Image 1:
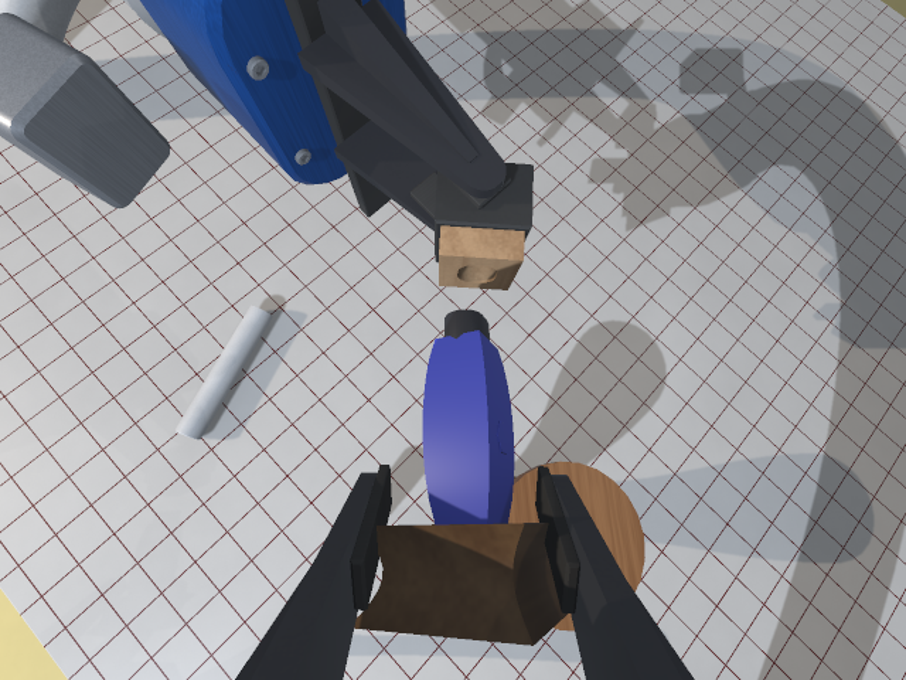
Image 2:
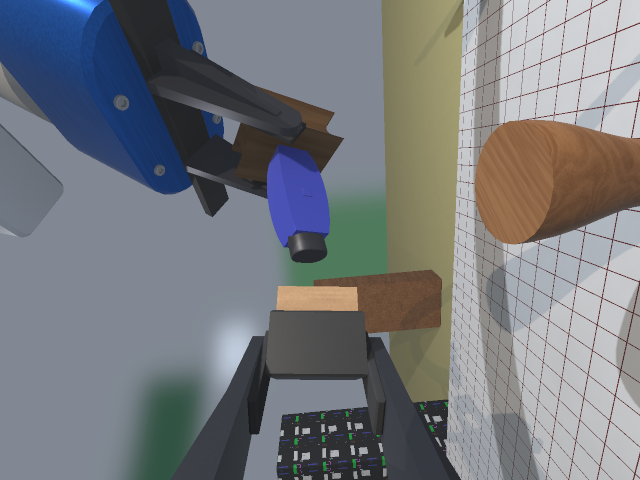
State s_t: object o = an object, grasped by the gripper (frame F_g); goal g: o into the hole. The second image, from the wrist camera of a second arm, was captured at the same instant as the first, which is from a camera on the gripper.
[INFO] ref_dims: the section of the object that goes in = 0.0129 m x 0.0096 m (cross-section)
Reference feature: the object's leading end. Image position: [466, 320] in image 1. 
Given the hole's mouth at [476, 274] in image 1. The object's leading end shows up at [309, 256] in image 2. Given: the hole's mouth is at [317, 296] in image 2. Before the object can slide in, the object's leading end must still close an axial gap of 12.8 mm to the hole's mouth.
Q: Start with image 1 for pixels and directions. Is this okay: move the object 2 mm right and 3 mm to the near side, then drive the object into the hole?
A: Not yet. That move goes the wrong way. Swing the object's rear end 4° left and 12° to the far side, pivoting on its tip. Roll it 27° clockwise, as seen from its rear end. Move the object 2 mm right and 3 mm to the far side. Then guide it straight in.
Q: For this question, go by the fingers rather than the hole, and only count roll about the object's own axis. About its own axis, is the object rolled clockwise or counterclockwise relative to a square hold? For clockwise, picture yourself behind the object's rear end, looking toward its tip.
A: Counterclockwise
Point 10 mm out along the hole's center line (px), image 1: [475, 312]
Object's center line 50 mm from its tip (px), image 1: [473, 547]
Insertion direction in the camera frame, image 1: [0.05, -0.98, 0.19]
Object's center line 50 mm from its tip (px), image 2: [286, 150]
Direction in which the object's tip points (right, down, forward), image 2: [0.21, 0.85, -0.49]
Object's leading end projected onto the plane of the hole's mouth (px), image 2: [308, 293]
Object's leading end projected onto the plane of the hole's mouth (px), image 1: [469, 270]
